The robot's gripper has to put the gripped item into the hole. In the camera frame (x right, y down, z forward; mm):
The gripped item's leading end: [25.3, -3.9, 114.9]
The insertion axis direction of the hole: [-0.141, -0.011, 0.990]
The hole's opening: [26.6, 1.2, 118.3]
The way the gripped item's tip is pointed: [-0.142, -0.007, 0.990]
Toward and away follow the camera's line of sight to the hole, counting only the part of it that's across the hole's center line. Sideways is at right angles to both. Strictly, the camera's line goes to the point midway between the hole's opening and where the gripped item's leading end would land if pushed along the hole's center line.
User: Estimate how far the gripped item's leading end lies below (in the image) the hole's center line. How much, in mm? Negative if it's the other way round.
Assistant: -5

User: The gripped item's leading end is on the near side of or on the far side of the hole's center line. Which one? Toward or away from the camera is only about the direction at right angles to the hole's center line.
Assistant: near side

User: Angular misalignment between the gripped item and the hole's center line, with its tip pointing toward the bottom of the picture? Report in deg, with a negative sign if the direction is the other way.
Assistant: 0
